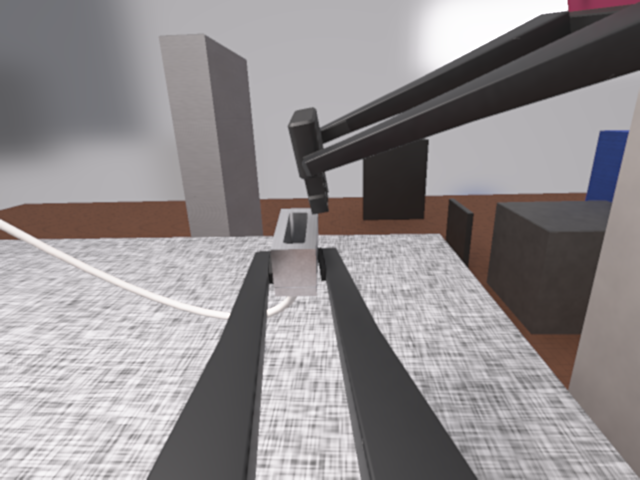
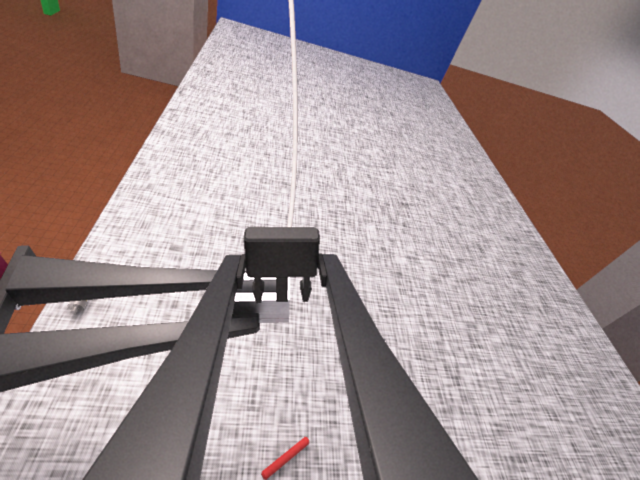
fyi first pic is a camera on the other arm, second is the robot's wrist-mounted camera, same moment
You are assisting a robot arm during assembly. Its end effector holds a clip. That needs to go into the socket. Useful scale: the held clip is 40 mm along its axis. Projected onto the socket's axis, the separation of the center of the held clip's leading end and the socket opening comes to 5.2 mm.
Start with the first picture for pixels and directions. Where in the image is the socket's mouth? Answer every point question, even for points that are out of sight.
[296, 226]

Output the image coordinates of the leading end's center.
[320, 201]

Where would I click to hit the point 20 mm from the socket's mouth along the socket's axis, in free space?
[294, 183]

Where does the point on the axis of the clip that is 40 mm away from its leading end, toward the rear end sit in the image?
[302, 115]

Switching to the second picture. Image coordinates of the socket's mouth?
[252, 286]

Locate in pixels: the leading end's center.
[282, 297]

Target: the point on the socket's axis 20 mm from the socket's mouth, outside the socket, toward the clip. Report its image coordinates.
[249, 262]

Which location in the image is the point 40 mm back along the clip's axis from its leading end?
[282, 233]

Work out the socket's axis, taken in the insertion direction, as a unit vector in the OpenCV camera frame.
[-0.09, 0.67, 0.73]

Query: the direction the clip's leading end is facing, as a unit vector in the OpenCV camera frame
[-0.08, 0.79, 0.60]

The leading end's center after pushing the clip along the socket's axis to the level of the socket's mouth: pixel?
[282, 302]

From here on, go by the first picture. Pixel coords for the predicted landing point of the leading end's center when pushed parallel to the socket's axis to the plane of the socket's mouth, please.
[321, 211]

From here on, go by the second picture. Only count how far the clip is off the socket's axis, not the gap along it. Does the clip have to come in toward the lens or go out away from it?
out

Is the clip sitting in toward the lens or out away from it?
in

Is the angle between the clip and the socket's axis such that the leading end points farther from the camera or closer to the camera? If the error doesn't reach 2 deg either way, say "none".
Closer

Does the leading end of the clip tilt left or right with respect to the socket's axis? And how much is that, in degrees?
Left, 1 deg

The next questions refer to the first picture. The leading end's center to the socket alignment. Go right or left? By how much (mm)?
Left, 11.5 mm

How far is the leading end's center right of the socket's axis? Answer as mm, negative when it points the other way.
11.5
